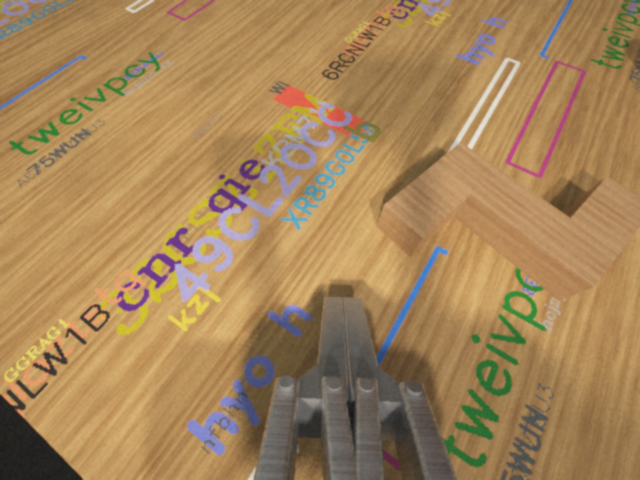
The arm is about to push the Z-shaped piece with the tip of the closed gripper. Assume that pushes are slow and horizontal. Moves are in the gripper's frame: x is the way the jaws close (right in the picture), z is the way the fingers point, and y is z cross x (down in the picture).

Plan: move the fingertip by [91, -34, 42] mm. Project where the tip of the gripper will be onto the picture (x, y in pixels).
[507, 222]

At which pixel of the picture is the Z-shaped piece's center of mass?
[507, 217]

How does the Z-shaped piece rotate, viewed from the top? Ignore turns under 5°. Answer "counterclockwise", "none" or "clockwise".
none
